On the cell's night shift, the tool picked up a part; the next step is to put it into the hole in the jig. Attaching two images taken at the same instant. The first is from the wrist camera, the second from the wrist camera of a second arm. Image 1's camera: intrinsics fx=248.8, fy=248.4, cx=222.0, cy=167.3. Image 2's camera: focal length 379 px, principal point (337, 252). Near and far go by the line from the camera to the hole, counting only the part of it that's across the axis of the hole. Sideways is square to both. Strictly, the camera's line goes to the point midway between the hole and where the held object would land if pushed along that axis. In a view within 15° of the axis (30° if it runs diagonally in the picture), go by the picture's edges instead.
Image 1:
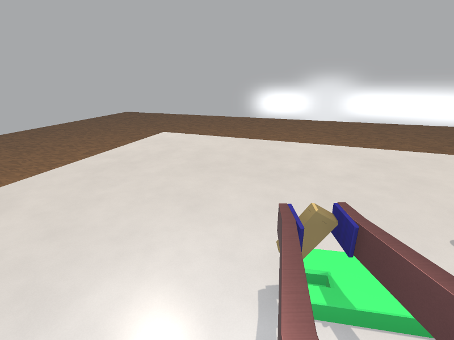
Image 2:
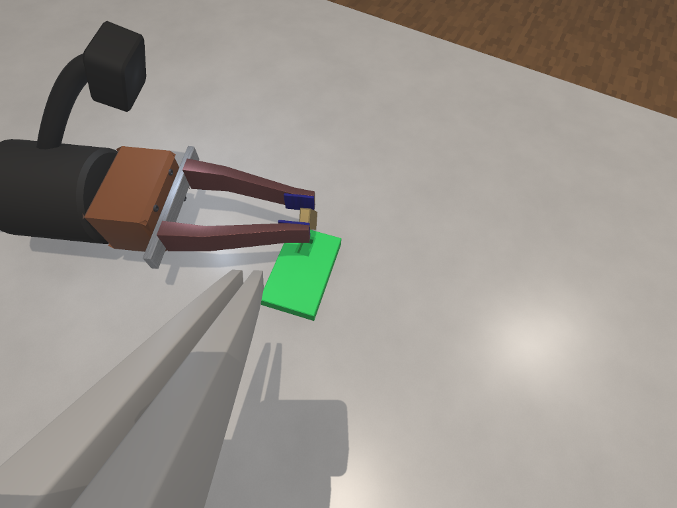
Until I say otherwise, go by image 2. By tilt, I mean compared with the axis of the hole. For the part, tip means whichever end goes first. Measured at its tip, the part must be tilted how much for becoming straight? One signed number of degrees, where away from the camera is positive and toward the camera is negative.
-31°
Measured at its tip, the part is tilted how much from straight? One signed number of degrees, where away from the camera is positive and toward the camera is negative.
+31°
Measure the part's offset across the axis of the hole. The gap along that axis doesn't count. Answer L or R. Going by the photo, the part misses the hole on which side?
R
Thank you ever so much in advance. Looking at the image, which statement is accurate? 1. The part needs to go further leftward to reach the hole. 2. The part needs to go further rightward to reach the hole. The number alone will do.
1
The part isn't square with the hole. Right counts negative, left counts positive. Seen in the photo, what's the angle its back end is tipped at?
11°
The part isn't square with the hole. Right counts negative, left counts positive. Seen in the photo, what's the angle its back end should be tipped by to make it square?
-11°
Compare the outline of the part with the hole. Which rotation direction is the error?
Counterclockwise
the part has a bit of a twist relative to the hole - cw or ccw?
ccw
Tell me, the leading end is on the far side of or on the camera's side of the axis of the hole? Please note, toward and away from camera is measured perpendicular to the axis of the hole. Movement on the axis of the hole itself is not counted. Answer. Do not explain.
far side
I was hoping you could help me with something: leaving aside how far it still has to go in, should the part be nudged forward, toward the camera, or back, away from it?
forward
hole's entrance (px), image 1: (314, 277)
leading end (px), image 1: (287, 252)
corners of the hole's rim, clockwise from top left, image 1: (299, 269), (327, 273), (331, 285), (300, 281)
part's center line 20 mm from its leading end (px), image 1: (309, 229)
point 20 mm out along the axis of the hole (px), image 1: (318, 249)
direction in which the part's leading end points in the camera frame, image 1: [-0.51, 0.77, 0.38]
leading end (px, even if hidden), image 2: (312, 220)
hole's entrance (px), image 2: (305, 245)
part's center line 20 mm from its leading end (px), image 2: (307, 219)
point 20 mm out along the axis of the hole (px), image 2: (304, 232)
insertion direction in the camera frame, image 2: [-0.03, 0.49, 0.87]
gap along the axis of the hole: 14 mm
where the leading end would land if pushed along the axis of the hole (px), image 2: (312, 229)
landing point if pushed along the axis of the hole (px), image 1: (285, 272)
